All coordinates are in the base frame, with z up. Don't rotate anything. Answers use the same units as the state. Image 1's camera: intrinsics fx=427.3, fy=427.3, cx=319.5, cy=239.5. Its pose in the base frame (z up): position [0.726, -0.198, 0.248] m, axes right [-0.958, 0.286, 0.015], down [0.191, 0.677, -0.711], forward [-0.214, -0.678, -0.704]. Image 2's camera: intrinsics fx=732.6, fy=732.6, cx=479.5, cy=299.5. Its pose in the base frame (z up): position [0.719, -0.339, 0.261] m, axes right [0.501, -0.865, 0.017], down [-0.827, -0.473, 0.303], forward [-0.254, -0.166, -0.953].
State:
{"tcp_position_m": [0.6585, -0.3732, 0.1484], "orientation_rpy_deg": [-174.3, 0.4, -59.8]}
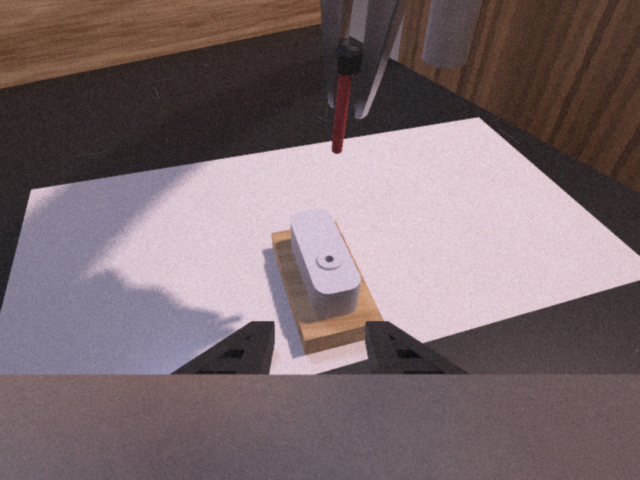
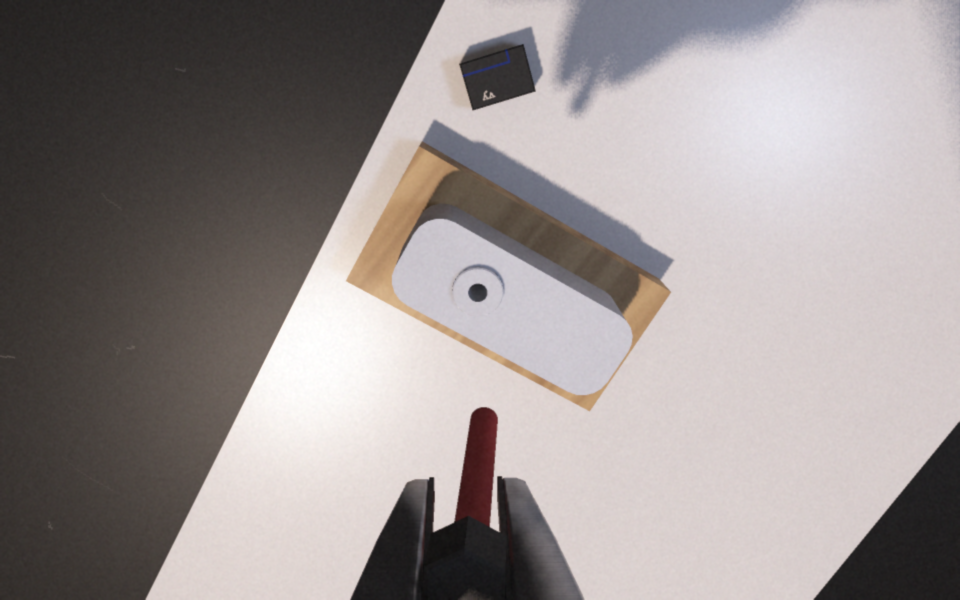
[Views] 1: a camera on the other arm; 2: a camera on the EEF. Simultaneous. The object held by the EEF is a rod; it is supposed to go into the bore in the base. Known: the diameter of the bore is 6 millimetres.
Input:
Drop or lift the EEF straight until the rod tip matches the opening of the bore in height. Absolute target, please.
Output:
[0.6585, -0.3732, 0.0688]

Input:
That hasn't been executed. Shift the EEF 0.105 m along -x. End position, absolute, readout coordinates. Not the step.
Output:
[0.5535, -0.3732, 0.1484]
